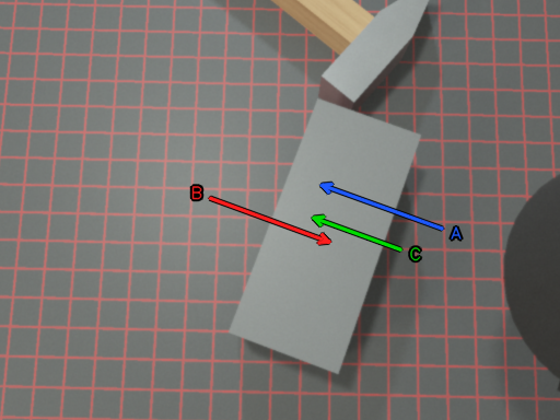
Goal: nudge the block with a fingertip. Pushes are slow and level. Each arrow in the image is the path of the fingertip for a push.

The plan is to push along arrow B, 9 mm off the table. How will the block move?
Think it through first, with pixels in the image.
The push goes from (210, 198) to (328, 241).
In the image, it goes mostly right.
The center of mass is at (324, 236).
The push's line passes through the center of mass.
Pushing right, through the center of mass, slides it with almost no turn.
Answer: It slides along with almost no turn.
